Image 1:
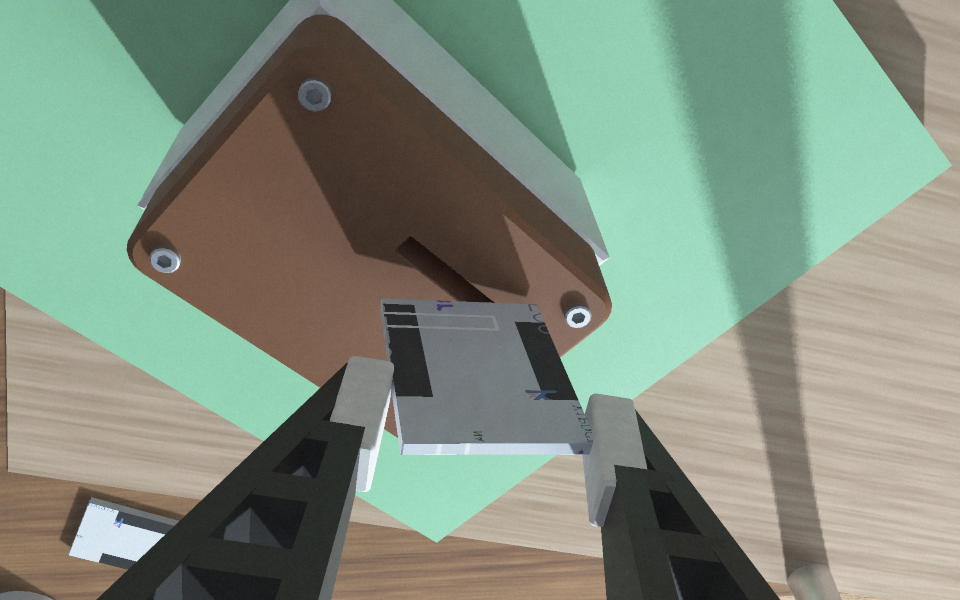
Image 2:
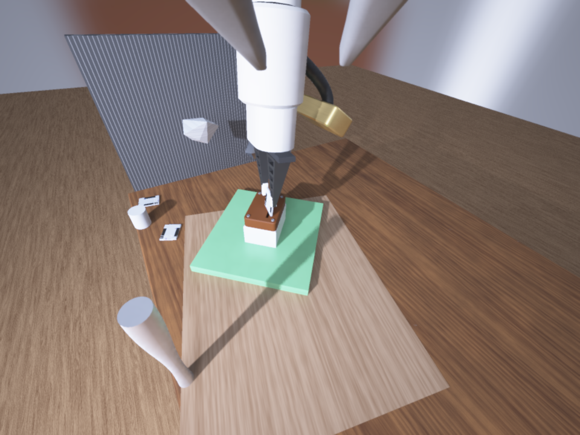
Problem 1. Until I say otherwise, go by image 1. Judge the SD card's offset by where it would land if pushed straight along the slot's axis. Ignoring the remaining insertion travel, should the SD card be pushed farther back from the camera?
No.
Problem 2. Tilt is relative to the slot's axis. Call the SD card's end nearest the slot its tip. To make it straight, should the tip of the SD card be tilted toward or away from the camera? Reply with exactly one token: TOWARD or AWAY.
TOWARD
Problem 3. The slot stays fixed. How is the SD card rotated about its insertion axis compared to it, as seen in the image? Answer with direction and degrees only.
counterclockwise 36 degrees
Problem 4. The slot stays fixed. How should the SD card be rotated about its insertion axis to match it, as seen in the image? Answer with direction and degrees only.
clockwise 36 degrees
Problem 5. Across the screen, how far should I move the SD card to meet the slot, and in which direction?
0.9 mm to the right
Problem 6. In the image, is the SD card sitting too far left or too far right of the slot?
Left
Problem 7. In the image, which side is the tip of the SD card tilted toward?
Left
